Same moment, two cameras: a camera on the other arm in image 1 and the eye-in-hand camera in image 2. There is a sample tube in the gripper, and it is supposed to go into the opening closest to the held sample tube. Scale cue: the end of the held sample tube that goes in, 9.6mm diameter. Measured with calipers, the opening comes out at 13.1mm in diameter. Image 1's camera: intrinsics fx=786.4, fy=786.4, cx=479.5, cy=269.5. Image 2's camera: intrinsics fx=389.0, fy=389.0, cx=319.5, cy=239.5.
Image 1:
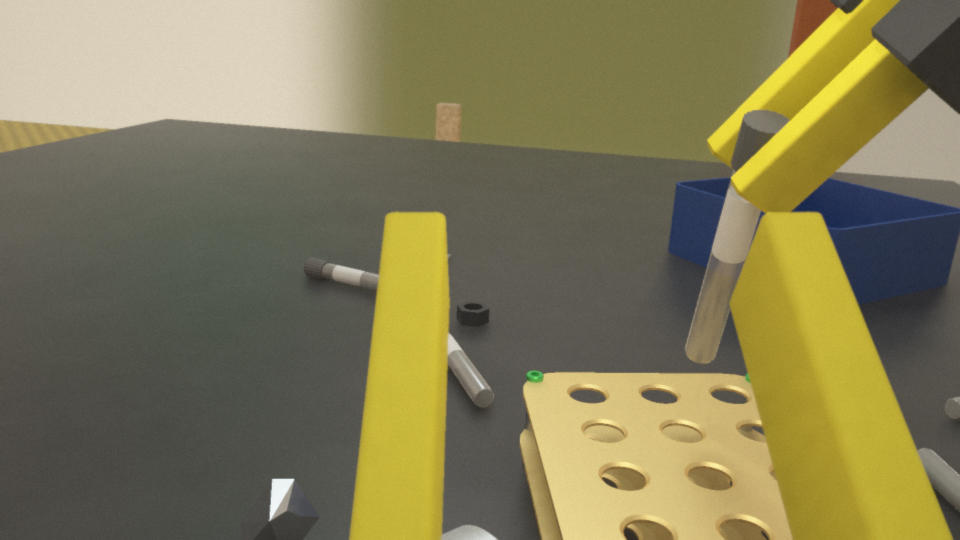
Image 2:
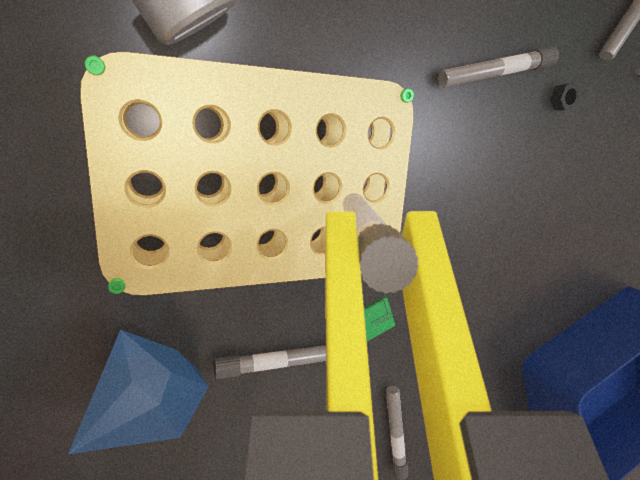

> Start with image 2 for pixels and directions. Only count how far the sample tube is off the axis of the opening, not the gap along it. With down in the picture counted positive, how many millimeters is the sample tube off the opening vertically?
2 mm
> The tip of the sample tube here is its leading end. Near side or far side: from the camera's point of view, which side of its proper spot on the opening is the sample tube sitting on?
Far side
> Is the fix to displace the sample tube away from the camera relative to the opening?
No
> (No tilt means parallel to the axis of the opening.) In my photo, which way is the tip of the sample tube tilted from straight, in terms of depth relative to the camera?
Away from the camera
